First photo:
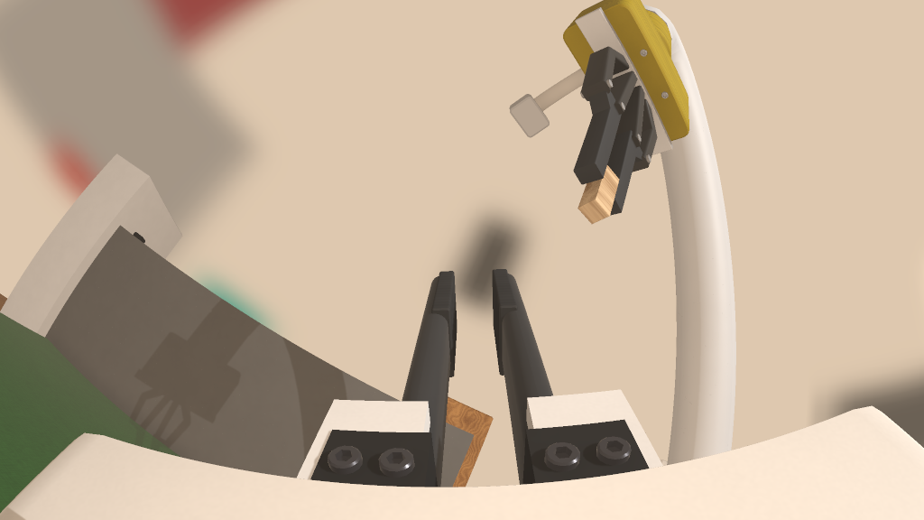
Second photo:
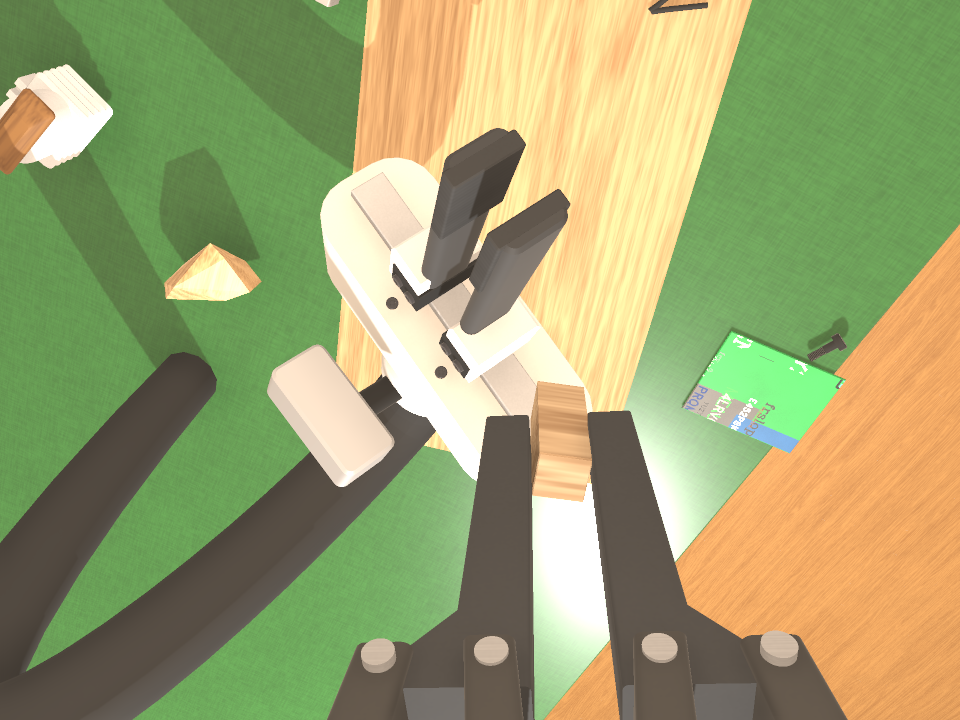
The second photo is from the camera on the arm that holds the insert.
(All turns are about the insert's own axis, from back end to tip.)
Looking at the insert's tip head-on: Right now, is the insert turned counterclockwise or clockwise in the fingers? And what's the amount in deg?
counterclockwise, 12°
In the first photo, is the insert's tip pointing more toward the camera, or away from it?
toward
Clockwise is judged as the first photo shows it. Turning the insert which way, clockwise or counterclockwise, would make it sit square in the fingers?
clockwise
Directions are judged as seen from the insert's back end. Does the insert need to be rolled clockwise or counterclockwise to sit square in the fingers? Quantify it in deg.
counterclockwise, 12°
